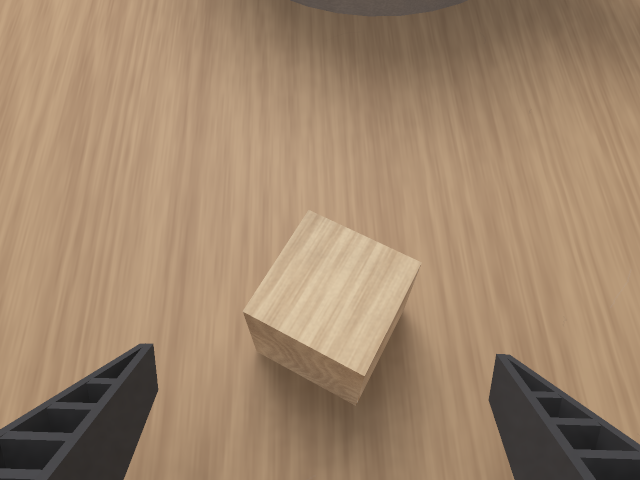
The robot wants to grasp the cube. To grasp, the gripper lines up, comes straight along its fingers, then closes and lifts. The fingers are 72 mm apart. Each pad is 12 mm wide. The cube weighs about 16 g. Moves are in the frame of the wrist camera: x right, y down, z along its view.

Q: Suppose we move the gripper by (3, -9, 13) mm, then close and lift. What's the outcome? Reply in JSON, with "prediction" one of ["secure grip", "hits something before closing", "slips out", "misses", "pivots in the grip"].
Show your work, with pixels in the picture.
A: Open fingertips: (182, 317) and (485, 326)
Their height above the table: 19 mm
Way in: clear.
The fingers overlap it by 18 mm from their tips.
Width at the pads: 35 mm
Once gripped, the pads press on it about 10° from head-on.
Weight: about 16 g
Center of mass: (332, 310)
The pads can hold that.
Answer: {"prediction": "secure grip"}
